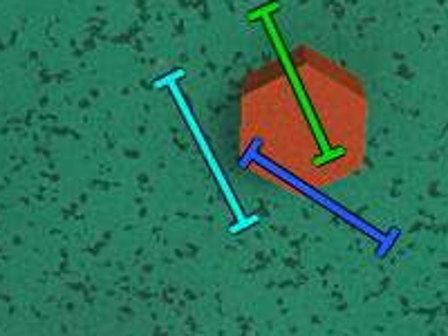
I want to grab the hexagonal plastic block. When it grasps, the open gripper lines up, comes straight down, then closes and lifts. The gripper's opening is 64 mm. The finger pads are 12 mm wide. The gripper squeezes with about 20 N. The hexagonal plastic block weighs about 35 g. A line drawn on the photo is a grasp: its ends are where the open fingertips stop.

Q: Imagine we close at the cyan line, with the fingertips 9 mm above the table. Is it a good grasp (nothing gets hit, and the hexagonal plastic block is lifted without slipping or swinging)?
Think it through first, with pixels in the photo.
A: Open fingertips: (169, 78) and (244, 223)
Way in: clear.
Between the pads: nothing. They close 7 mm to the side of it.
Answer: No.
